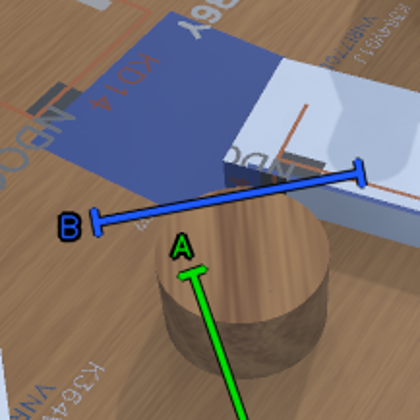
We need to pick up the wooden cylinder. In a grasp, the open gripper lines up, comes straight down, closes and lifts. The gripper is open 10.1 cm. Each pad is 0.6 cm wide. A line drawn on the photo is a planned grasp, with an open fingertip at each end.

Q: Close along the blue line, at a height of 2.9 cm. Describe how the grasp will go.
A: A finger catches its edge, and pushes it aside.
